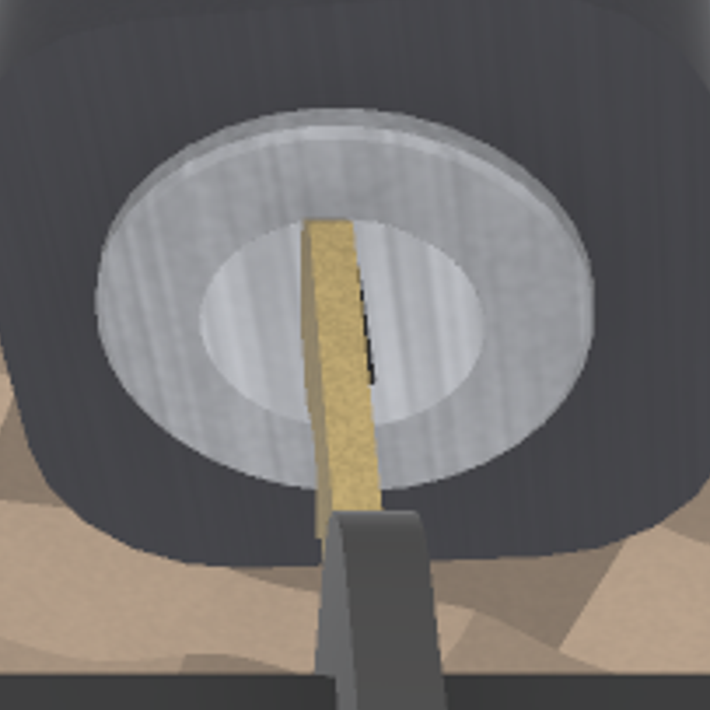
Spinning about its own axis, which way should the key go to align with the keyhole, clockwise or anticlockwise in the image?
It should go anticlockwise.
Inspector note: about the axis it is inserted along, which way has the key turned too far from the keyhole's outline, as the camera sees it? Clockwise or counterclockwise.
clockwise
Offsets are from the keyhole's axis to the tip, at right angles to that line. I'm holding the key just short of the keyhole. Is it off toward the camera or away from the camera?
It's off toward the camera.
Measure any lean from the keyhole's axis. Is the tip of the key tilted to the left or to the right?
The tip is tilted to the left.
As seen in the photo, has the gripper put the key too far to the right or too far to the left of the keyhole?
It has put it too far to the left.
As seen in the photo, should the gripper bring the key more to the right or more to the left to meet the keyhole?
It should bring it more to the right.
